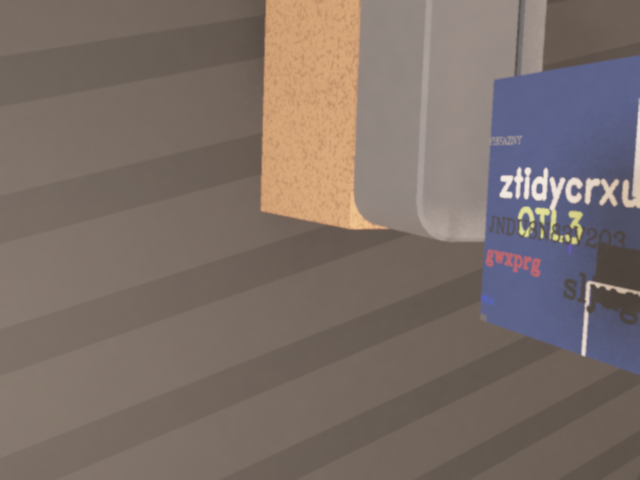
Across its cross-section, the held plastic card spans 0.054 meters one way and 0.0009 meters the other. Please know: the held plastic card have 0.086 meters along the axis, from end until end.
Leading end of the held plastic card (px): (488, 201)
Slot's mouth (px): (515, 105)
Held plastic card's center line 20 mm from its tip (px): (549, 206)
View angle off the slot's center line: 36.7°
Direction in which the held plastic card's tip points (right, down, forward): [-0.39, -0.09, 0.92]
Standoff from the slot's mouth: 14.9 mm
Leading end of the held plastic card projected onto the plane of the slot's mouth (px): (452, 197)

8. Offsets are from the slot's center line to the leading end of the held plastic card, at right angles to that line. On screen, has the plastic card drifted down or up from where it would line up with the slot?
Down

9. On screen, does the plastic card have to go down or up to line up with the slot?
Up

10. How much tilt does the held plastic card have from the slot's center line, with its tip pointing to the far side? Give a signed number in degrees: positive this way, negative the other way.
-2.2

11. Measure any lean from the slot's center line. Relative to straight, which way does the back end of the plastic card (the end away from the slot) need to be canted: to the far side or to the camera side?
Camera side

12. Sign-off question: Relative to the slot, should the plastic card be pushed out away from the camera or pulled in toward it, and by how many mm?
Out away from the camera, 17.6 mm

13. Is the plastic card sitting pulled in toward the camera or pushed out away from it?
Pulled in toward the camera, 17.6 mm.
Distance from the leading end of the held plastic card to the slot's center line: 28.7 mm
